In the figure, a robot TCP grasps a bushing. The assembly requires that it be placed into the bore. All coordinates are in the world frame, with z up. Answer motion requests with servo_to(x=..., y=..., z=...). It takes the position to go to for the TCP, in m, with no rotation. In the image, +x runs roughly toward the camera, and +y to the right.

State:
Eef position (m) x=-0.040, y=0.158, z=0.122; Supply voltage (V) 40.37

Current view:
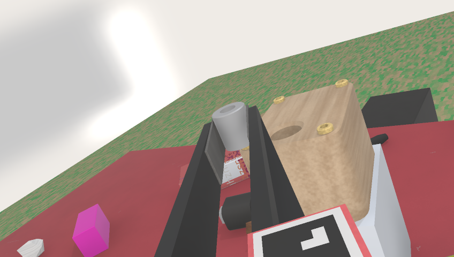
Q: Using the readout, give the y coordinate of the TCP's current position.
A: 0.158 m

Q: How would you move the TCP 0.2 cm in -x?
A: servo_to(x=-0.042, y=0.158, z=0.122)
